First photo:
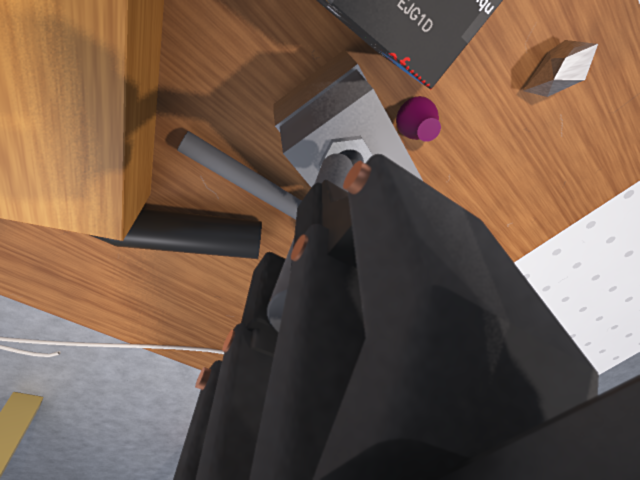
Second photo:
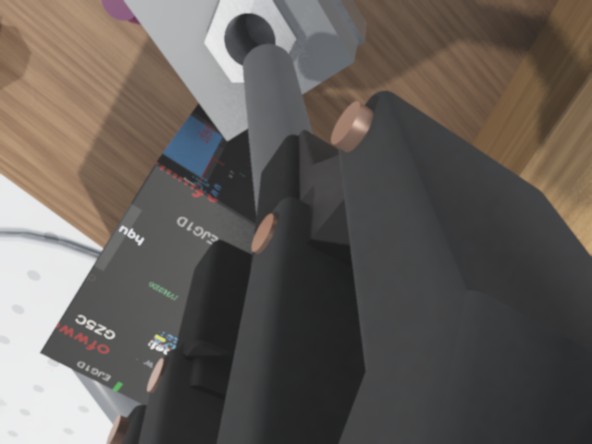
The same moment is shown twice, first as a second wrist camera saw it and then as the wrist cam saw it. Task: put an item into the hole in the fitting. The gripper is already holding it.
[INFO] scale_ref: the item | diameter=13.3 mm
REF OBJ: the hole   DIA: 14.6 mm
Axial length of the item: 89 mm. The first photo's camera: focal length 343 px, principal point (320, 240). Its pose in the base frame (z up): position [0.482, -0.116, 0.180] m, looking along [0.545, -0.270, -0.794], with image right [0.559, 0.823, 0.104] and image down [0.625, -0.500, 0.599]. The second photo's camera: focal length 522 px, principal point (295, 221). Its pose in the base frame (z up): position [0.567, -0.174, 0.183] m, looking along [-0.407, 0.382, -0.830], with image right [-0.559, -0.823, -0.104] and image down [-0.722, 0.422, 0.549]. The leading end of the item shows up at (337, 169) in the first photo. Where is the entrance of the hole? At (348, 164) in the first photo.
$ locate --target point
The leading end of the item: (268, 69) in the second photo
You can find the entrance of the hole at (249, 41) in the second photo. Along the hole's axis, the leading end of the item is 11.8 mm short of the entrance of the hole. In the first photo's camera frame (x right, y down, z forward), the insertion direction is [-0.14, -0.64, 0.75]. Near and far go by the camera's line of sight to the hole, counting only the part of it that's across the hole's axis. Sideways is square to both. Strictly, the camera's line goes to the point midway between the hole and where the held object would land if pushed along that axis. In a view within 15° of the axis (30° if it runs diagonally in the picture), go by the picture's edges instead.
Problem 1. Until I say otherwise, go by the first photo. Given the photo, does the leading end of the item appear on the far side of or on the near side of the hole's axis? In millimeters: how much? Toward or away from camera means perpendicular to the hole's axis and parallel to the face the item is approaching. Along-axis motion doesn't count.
Near side, 6.9 mm
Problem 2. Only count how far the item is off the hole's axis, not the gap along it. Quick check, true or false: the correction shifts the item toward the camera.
False
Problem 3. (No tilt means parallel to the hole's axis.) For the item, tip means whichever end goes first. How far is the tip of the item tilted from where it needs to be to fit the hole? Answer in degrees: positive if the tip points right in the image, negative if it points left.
+10°
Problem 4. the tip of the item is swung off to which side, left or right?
right
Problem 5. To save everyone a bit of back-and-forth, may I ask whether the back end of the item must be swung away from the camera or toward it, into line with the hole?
Away
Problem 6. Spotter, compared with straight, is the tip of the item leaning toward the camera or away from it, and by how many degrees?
Away from the camera, 16°
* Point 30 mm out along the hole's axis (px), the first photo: (364, 201)
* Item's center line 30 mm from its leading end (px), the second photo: (279, 129)
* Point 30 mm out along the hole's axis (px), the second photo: (220, 67)
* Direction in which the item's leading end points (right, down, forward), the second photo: [-0.12, -0.65, 0.75]
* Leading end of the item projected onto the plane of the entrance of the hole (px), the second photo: (276, 58)
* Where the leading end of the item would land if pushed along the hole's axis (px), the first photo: (332, 156)
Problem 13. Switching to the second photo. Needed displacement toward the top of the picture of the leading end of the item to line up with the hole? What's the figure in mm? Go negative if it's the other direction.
4.5
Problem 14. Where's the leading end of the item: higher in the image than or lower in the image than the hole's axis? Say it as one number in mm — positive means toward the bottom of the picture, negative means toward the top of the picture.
4.5
